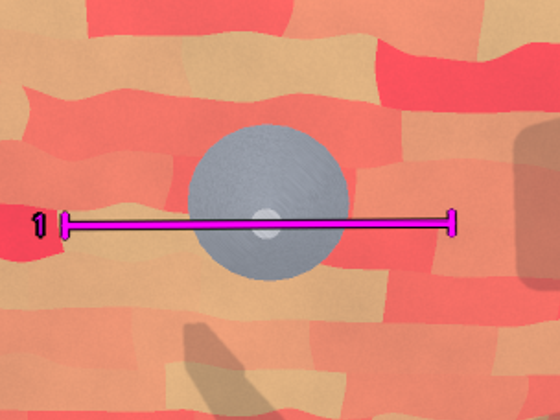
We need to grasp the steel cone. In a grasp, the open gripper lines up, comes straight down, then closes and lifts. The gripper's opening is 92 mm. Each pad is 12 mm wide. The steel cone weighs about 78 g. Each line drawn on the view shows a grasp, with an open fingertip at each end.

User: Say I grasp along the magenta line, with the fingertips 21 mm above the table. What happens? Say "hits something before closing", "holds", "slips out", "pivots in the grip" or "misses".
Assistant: misses
